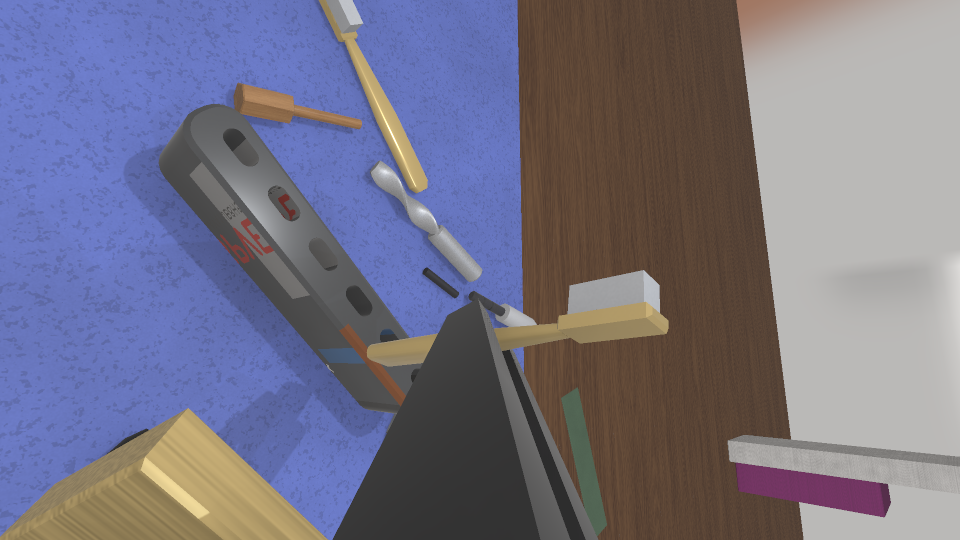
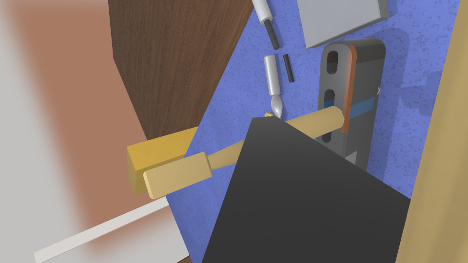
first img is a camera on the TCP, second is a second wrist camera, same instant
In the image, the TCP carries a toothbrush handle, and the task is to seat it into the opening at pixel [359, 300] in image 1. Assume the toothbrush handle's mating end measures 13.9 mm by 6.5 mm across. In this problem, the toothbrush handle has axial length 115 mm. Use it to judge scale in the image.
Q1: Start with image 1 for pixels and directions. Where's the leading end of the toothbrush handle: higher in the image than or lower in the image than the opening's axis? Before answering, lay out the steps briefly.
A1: Leading end at (375, 356), opening at (359, 300)
Gap along the axis ≈ 9.4 mm
Pushed straight in, it lands at (363, 356)
Its miss has a component of 55.6 px down in the image
Scale that way ≈ 2.41 px/mm
Offset = 55.6 / 2.41 = 23.1 mm
So: Lower

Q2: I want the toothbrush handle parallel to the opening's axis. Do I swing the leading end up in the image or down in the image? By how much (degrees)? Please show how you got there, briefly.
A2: Leading end at (375, 356)
50 mm back along its center line: (464, 344)
If it were straight, that would be at (459, 355)
The difference has a component of 10.1 px up in the image
At about 3.1 px/mm, that's 10.1 / 3.1 = 3.3 mm
Its rear end leans asin(3.3 / 50) = 4° that way, so its leading end points down in the image
So: Up, 4°

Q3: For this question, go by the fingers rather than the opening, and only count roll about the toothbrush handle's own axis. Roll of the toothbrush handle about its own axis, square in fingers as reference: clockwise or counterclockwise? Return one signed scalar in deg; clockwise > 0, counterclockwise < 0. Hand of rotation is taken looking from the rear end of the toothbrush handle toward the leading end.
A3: -28

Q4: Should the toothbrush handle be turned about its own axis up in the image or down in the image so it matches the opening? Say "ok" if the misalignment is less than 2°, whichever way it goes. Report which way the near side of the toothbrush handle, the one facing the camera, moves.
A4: Up

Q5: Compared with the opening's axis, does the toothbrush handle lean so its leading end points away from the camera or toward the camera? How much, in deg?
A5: Toward, 3°

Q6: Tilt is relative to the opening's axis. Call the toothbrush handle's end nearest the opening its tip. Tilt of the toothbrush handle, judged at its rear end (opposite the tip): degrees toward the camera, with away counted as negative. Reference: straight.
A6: -3°

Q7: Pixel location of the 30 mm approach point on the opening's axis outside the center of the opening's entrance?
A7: (401, 293)

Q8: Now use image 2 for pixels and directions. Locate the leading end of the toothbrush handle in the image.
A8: (340, 115)

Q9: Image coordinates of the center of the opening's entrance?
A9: (326, 133)

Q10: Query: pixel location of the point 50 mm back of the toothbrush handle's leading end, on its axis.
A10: (278, 138)

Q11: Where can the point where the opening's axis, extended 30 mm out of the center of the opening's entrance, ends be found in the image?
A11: (298, 145)

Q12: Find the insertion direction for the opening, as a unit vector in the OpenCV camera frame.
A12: [0.81, -0.26, 0.53]

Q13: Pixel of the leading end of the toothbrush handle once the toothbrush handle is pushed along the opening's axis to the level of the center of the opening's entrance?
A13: (348, 112)

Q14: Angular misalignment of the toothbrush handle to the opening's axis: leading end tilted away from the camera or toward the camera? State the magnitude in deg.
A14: Toward, 4°

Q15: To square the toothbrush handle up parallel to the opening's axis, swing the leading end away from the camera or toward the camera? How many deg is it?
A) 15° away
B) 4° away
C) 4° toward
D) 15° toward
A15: B
